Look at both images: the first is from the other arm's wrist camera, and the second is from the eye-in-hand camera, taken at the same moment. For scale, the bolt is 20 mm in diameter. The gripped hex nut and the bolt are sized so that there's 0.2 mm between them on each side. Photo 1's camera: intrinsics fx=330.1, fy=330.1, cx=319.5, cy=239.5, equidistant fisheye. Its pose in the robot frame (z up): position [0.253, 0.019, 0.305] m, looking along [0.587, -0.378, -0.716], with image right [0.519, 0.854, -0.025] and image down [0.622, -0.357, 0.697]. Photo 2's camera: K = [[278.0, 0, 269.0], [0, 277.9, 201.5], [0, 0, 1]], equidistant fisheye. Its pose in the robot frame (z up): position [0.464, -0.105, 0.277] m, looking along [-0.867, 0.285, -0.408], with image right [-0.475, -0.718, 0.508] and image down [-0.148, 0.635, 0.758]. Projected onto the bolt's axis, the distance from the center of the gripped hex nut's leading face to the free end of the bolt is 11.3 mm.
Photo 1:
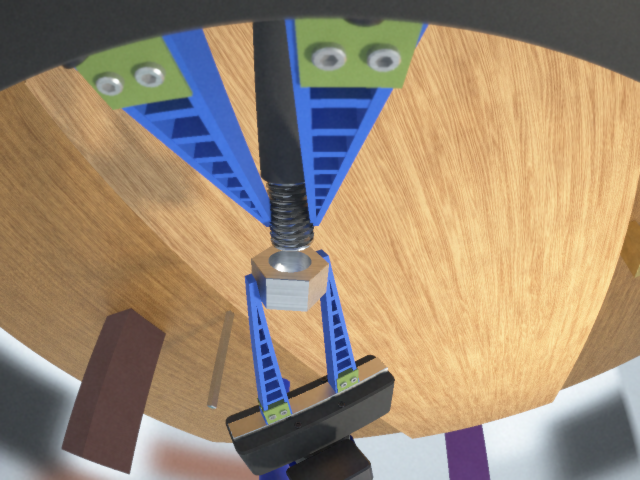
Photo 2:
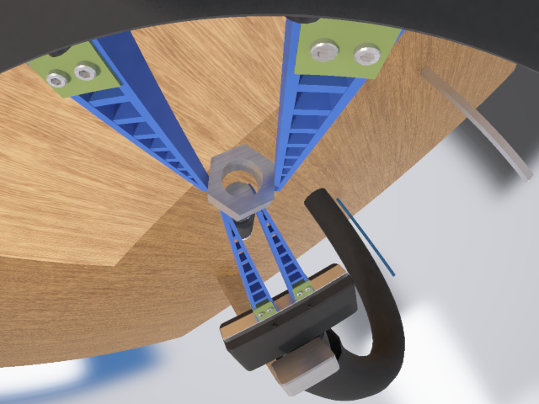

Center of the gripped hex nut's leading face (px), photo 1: (289, 260)
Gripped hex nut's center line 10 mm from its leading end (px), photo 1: (289, 278)
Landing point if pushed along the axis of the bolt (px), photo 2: (239, 193)
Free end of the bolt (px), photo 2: (237, 197)

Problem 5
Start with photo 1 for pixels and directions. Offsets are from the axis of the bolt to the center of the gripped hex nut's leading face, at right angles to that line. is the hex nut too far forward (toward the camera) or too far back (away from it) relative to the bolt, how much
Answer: too far back, 2 mm

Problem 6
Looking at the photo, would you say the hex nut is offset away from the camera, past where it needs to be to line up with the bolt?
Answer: Yes
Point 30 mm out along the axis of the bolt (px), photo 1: (295, 293)

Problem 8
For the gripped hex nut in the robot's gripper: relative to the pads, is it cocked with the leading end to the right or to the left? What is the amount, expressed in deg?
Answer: 10 deg right
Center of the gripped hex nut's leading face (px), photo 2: (239, 187)
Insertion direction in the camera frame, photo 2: [-0.09, 0.24, 0.97]

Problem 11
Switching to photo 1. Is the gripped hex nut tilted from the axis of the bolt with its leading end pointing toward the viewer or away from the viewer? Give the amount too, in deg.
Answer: 2 deg away
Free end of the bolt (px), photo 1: (292, 241)

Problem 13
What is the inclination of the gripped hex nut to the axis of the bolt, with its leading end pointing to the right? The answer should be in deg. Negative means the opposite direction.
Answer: 5
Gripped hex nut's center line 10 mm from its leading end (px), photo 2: (240, 182)
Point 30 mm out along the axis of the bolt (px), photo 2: (236, 180)
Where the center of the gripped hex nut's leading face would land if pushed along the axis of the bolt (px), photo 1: (288, 239)
